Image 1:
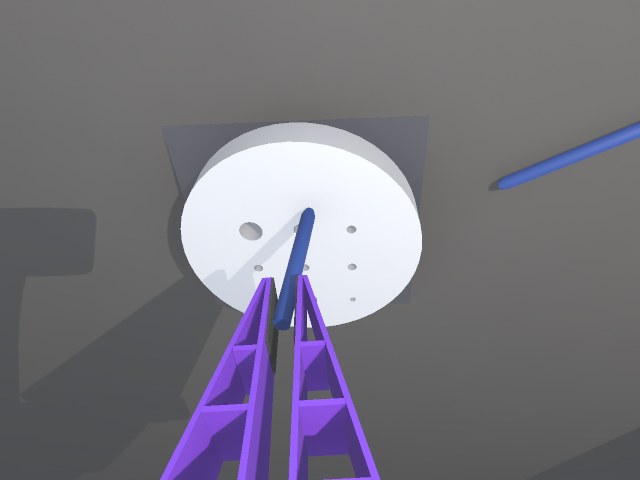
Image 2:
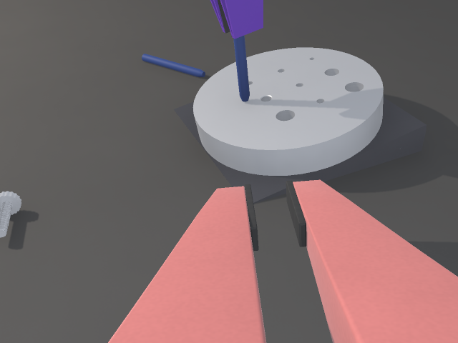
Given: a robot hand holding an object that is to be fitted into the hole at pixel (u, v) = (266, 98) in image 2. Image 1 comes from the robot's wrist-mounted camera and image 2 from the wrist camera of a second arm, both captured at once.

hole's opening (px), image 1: (300,230)
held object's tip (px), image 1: (309,211)
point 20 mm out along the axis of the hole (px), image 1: (296,261)
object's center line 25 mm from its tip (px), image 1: (299,252)
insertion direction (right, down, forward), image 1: [0.05, -0.64, 0.77]
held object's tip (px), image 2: (245,99)
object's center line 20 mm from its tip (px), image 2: (242,69)
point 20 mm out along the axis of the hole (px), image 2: (261,66)
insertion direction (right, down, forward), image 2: [0.17, 0.77, 0.62]
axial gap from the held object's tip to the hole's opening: 1.2 mm
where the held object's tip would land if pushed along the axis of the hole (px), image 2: (245,101)
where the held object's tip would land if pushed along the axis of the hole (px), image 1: (309,209)
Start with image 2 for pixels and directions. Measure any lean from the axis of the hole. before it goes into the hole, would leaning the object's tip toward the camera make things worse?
no
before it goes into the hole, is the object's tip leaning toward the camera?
no
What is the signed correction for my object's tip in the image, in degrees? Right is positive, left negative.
3.7°
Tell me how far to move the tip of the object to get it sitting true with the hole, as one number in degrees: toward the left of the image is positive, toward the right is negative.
-3.7°
